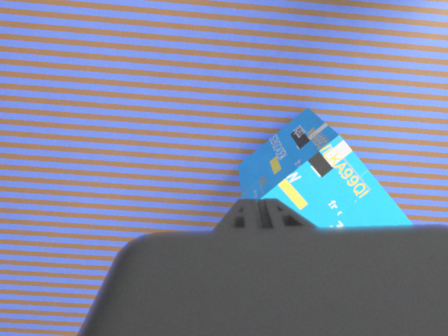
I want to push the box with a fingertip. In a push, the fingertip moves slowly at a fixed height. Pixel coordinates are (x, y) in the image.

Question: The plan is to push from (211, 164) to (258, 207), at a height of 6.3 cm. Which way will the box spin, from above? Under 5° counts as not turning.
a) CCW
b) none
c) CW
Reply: a
